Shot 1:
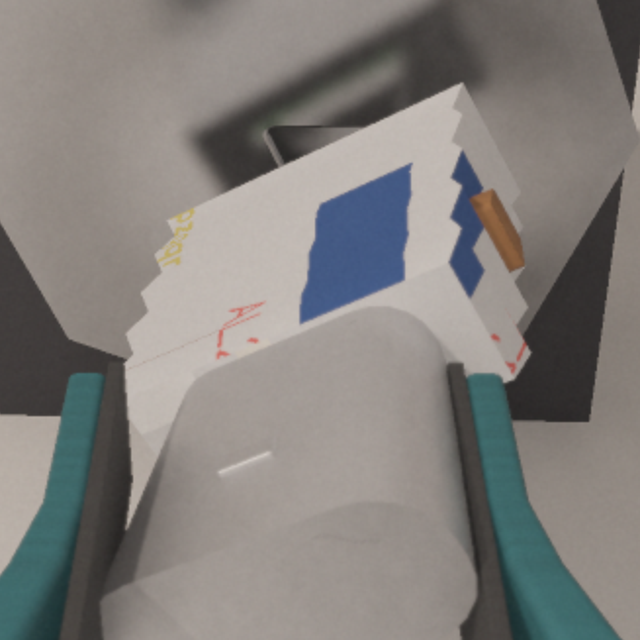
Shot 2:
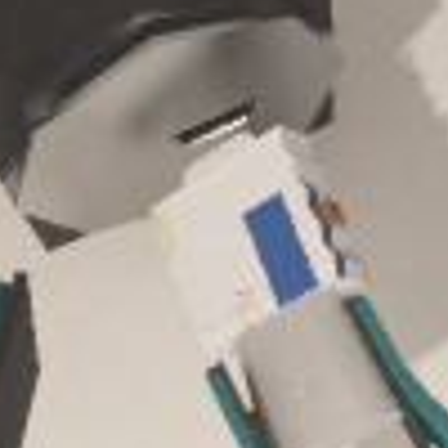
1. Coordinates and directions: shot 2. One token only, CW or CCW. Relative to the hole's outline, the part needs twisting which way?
CW
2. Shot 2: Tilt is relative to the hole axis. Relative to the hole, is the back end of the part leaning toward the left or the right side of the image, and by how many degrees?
Toward the left side, 4.9 degrees
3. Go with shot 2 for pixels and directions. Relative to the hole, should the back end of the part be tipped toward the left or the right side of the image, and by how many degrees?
Toward the right side, 4.9 degrees
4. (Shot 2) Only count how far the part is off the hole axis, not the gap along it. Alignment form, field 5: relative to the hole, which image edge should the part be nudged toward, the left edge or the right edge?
Right edge
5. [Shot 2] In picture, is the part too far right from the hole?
No
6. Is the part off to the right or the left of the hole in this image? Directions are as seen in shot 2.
The left
